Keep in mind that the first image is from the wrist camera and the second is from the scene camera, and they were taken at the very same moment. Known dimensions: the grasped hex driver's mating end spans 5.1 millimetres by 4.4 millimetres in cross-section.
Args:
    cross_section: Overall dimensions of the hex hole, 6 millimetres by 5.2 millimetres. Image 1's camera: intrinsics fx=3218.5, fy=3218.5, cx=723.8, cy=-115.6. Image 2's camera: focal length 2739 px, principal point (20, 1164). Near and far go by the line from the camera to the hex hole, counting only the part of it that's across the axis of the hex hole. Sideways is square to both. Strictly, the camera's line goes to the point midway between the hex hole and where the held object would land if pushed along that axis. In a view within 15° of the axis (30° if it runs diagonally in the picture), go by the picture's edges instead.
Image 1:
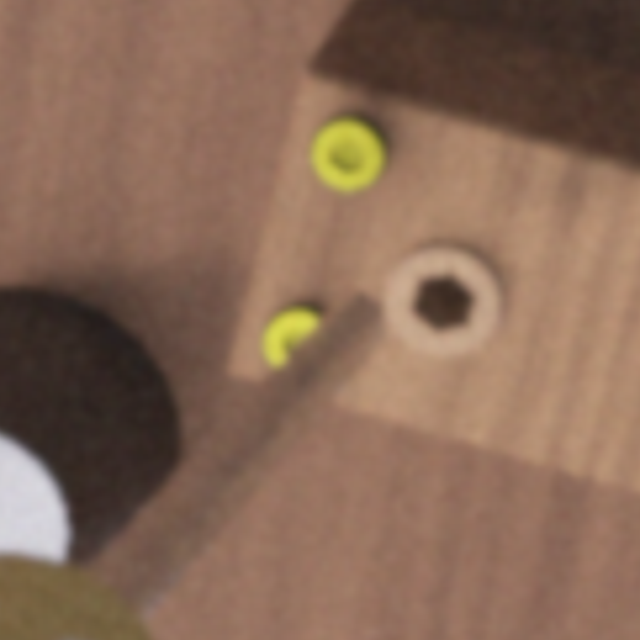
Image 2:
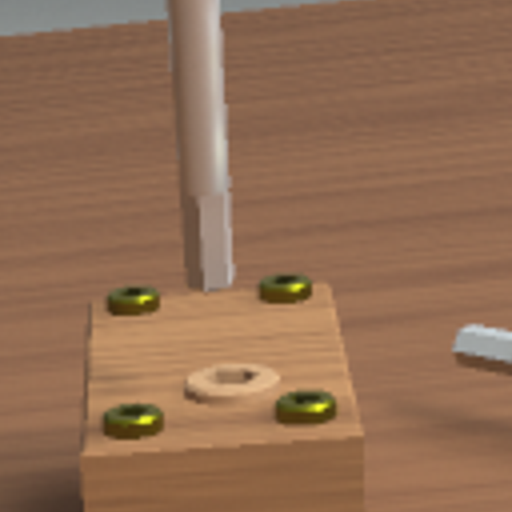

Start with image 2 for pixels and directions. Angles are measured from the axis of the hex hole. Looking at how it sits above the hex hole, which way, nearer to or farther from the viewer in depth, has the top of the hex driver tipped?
Toward the viewer
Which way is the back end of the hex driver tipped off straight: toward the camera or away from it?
The back end is tipped toward the camera.
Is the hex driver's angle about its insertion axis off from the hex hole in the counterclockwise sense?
Yes.
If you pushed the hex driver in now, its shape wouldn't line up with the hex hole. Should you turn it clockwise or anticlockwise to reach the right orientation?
Turn it clockwise.
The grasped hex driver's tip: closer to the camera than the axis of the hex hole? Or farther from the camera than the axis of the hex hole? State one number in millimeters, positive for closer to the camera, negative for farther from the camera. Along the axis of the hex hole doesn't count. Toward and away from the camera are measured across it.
5.3
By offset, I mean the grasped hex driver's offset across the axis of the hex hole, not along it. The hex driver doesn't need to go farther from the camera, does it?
Yes, it does.
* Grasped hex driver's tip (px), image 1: (362, 318)
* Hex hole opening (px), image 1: (443, 302)
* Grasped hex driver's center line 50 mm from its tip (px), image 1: (130, 580)
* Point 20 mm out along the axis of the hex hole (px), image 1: (399, 401)
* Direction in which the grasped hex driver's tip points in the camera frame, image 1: [0.20, -0.22, 0.96]
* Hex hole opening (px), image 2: (231, 377)
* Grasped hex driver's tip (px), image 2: (210, 284)
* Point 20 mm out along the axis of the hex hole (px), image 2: (222, 182)
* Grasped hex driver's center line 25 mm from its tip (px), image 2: (194, 33)
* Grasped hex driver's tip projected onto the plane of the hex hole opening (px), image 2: (215, 393)
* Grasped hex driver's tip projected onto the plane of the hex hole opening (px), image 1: (388, 266)
